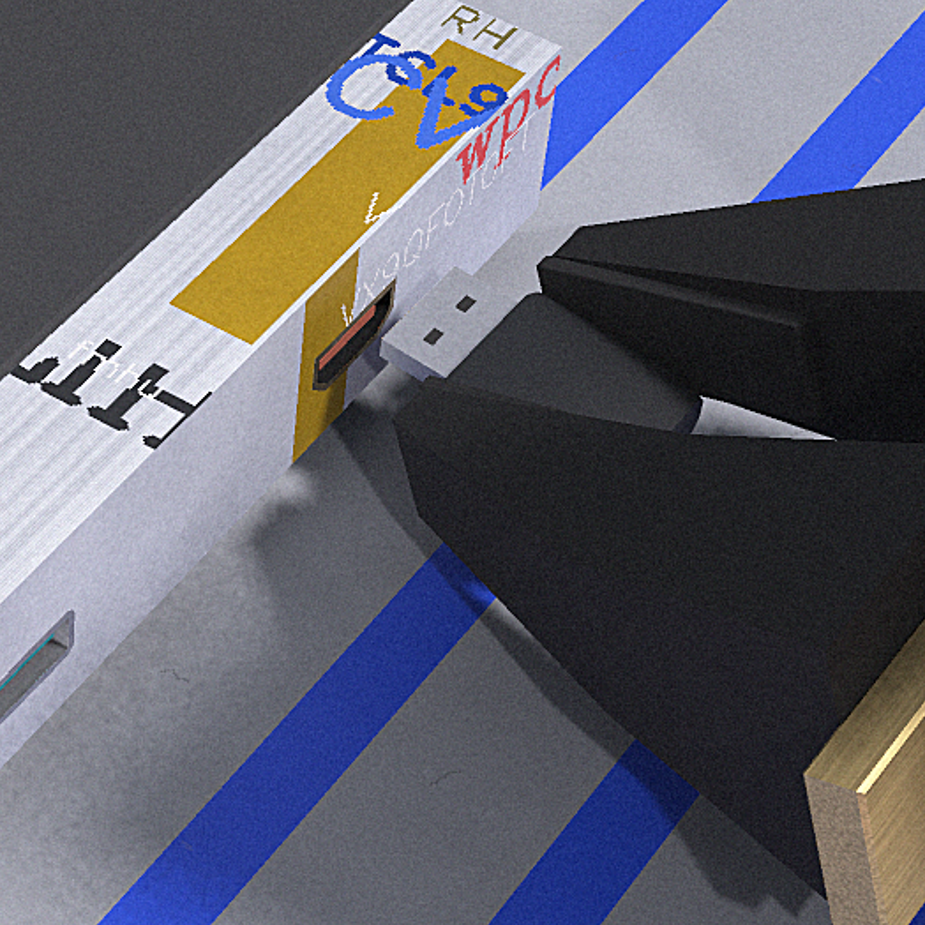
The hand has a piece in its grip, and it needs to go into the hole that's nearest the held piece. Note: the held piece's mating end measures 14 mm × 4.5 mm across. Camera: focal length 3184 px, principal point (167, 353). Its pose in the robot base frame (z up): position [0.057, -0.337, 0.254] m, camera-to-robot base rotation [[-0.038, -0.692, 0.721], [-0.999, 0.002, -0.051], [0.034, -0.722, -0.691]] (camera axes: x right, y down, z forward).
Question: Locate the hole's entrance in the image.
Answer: (353, 340)
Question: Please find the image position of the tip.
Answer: (415, 314)
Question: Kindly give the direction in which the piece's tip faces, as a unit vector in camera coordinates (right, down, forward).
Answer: [-0.79, -0.49, 0.37]
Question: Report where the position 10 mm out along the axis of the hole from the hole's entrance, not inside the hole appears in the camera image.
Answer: (431, 379)
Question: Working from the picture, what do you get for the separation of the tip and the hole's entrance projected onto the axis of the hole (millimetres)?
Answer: 4.5
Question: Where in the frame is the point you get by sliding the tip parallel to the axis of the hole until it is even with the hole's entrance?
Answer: (379, 297)
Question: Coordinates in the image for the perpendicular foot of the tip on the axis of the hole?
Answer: (388, 358)
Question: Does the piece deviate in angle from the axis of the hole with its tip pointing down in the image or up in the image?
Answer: up
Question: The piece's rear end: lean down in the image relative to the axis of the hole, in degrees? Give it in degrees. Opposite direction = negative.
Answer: +5
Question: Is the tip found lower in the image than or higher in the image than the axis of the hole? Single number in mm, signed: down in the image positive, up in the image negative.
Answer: -5.5
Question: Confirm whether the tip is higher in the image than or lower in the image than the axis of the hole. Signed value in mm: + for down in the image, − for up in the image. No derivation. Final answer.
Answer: -5.5
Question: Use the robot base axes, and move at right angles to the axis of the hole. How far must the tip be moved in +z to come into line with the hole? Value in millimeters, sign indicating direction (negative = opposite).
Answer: -2.7
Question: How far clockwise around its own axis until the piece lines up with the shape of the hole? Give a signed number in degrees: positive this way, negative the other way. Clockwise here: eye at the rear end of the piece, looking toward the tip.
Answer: +4
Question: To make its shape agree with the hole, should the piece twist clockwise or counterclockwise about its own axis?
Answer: clockwise
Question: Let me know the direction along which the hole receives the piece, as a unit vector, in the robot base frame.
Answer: [0.60, 0.80, 0.00]
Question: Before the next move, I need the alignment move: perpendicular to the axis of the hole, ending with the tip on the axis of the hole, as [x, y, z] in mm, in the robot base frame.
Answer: [-3.9, 3.0, -2.7]
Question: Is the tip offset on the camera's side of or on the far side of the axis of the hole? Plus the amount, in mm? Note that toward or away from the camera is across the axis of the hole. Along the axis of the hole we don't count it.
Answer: 1.4 mm to the far side
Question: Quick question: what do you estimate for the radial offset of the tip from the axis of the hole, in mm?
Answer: 5.7
